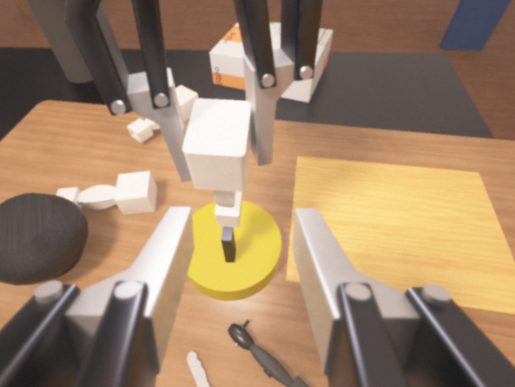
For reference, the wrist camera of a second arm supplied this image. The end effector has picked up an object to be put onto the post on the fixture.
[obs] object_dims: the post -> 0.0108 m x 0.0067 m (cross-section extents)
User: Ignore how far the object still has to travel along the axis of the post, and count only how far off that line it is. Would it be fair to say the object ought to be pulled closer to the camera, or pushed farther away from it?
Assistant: pulled

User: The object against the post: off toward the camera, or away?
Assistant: away

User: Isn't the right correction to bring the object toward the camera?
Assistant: Yes

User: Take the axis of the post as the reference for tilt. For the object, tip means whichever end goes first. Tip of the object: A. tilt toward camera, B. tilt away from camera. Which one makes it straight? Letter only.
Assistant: A

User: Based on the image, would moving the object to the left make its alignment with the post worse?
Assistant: No

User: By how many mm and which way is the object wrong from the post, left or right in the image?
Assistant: 4 mm right

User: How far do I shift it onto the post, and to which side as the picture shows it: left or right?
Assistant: 4 mm to the left

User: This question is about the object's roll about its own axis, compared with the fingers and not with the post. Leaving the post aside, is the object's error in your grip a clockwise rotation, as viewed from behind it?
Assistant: Yes
